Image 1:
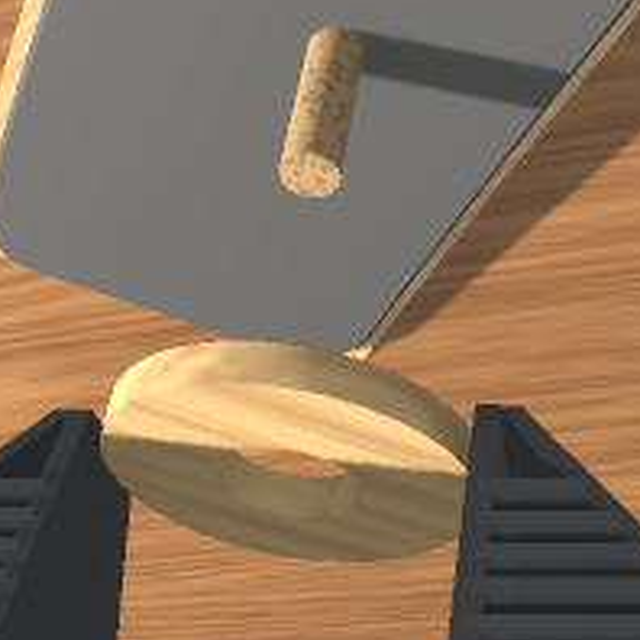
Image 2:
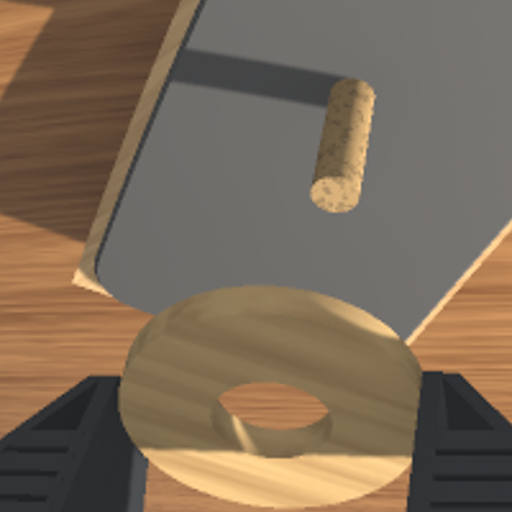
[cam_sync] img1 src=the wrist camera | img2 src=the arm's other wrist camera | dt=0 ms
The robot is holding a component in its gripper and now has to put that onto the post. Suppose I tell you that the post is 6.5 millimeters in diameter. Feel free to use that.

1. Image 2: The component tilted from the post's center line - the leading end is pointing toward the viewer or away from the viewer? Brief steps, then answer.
If it were straight, the component would be seen about 56° from end-on
It's seen about 51° from end-on
Its back end leans 56 - 51 = 5° toward the viewer, so its leading end points away from the viewer
=> away
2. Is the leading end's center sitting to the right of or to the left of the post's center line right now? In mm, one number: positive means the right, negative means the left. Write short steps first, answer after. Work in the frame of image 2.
Leading end at (274, 392), post at (334, 195)
Gap along the axis ≈ 32.5 mm
Pushed straight on, it lands at (311, 189)
Its miss has a component of 24.1 px to the left
Scale that way ≈ 7.57 px/mm
Offset = 24.1 / 7.57 = 3.2 mm
=> -3.2
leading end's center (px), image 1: (295, 442)
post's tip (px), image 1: (309, 175)
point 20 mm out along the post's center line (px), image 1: (280, 324)
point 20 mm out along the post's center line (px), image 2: (315, 312)
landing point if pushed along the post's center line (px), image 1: (339, 182)
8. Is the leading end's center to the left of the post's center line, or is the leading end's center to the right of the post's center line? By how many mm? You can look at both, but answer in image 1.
3.2 mm right
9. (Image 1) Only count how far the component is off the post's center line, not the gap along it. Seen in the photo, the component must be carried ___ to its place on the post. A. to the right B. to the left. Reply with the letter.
B
